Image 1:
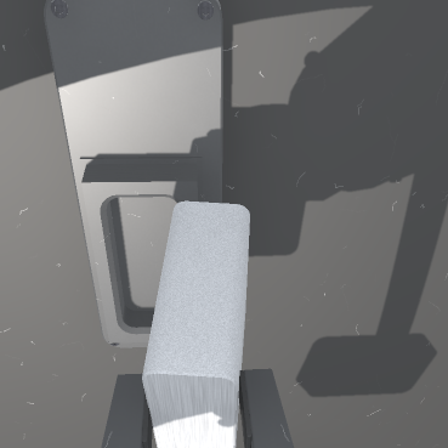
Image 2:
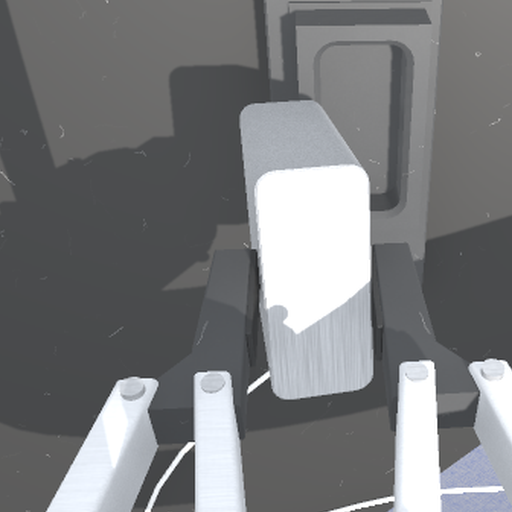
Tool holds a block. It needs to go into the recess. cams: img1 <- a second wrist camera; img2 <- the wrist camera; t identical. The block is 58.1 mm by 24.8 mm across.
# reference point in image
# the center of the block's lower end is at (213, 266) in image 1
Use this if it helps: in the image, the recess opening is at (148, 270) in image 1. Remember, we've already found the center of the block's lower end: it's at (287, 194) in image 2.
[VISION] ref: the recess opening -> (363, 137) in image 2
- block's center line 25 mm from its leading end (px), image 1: (206, 320)
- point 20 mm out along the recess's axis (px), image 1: (146, 302)
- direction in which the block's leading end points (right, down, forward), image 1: [0.06, -0.83, 0.56]
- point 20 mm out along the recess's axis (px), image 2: (368, 169)
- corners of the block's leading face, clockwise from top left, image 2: (240, 106), (321, 100), (329, 273), (256, 281)
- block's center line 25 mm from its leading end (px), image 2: (297, 224)
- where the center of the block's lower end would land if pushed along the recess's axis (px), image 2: (288, 170)
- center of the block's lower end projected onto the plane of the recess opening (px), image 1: (211, 244)

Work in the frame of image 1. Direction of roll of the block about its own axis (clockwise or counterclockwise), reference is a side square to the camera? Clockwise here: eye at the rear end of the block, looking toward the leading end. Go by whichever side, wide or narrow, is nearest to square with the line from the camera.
counterclockwise

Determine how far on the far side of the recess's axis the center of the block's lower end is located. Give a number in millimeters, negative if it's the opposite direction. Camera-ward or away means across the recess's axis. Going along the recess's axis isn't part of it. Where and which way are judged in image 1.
-12.5

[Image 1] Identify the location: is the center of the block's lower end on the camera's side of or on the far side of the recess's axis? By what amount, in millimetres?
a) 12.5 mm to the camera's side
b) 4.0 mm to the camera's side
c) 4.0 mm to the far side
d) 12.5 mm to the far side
a

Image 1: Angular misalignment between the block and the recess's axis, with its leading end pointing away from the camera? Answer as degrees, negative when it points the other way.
-13

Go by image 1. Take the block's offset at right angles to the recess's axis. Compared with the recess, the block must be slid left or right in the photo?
Left

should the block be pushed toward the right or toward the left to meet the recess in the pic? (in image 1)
toward the left

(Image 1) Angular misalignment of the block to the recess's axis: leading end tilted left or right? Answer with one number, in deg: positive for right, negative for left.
7

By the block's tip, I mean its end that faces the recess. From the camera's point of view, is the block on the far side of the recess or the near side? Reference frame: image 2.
The far side

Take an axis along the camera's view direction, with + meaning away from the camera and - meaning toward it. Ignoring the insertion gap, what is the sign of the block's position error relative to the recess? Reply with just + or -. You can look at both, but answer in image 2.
+
